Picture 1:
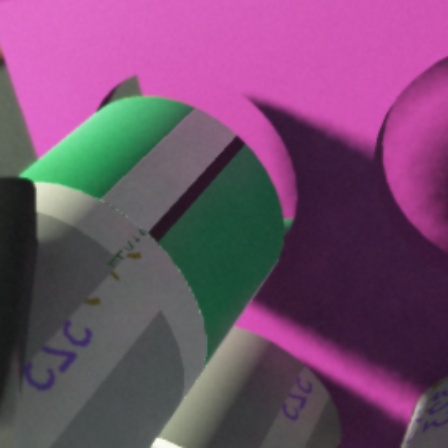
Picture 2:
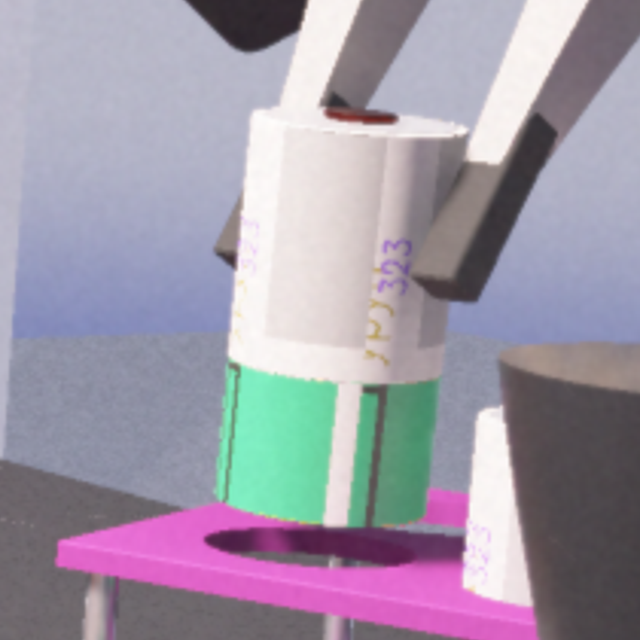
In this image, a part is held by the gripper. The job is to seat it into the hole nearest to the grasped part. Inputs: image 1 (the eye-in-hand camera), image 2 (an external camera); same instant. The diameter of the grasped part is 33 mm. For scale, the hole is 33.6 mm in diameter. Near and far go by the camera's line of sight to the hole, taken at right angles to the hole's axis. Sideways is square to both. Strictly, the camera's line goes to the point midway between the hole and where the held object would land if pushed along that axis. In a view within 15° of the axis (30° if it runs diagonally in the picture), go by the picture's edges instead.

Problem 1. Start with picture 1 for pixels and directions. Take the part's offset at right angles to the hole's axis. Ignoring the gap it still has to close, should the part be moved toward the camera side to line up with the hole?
No
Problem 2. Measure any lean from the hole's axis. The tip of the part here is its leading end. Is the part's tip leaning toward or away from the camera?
It's leaning toward the camera.
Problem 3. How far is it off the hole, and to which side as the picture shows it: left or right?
1 mm to the right
